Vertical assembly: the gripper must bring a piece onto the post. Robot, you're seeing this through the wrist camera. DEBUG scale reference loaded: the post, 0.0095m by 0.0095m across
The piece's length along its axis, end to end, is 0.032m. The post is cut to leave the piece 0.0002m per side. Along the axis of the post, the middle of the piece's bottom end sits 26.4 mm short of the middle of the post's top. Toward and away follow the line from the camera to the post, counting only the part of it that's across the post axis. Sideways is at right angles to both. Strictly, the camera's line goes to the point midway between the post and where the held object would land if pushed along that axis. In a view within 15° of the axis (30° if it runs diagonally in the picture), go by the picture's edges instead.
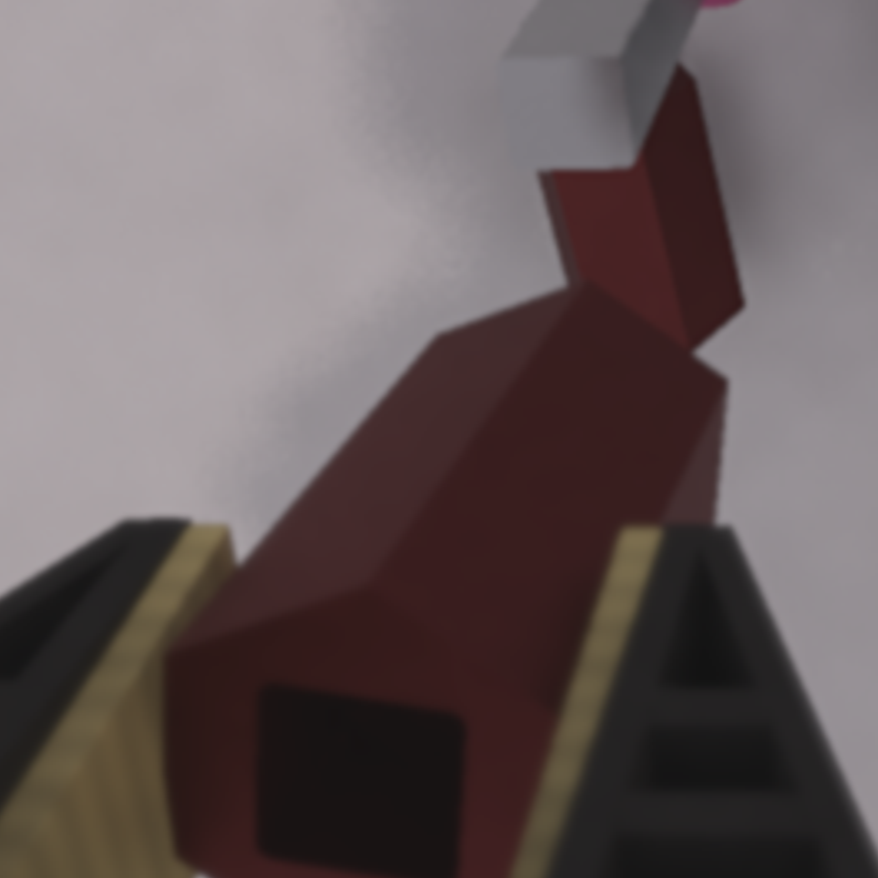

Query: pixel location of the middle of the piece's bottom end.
(578, 430)
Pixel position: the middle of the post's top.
(565, 113)
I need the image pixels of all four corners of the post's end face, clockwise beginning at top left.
(494, 58), (620, 55), (635, 167), (512, 170)
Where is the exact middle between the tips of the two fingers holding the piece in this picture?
(444, 628)
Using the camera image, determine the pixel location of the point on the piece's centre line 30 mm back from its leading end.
(381, 751)
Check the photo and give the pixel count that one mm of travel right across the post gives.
13.4
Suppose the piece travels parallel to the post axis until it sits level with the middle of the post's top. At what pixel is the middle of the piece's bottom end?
(659, 219)
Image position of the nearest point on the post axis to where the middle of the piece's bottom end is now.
(462, 307)
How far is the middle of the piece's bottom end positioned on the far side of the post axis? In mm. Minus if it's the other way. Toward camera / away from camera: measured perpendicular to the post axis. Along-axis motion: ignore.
5.5
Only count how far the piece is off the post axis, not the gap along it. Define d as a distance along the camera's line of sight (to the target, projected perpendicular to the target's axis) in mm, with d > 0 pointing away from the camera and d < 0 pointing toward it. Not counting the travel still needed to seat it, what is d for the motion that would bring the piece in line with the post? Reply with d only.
-5.5
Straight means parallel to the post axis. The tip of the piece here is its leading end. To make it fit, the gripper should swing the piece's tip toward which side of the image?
Left
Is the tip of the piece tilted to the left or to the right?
The tip is tilted to the right.
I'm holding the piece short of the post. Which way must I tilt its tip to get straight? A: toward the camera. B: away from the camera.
A
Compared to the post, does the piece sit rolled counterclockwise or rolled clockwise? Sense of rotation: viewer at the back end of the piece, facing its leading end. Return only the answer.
Clockwise
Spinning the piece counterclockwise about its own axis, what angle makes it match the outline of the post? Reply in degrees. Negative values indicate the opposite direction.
9.1
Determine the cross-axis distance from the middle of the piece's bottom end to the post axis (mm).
11.2 mm
